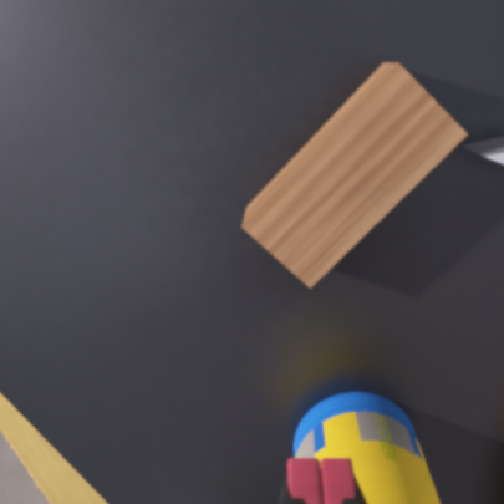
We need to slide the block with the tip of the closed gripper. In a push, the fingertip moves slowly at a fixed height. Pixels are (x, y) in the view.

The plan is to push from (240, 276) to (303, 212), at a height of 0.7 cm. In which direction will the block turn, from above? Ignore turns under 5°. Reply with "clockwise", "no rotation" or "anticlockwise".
no rotation
